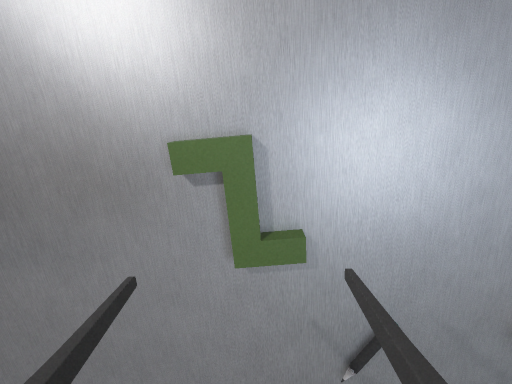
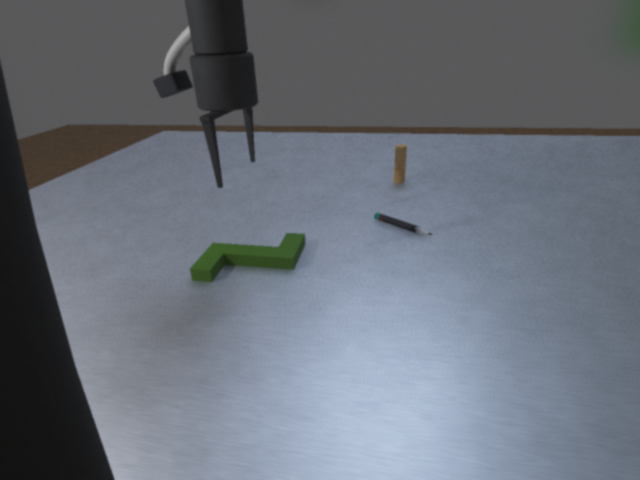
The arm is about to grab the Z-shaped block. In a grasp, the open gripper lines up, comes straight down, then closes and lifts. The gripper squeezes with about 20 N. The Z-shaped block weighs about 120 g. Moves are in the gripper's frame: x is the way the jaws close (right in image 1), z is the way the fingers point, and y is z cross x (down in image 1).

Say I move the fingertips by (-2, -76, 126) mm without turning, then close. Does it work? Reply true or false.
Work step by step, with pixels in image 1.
Open fingertips: (185, 120) and (297, 116)
Their height above the table: 7 mm
Way in: clear.
Between the pads: nothing. They close 12 mm to the side of it.
Answer: false

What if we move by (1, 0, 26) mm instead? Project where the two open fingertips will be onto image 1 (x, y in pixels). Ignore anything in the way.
(159, 252) and (330, 245)

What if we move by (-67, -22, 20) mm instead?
(24, 228) and (211, 221)
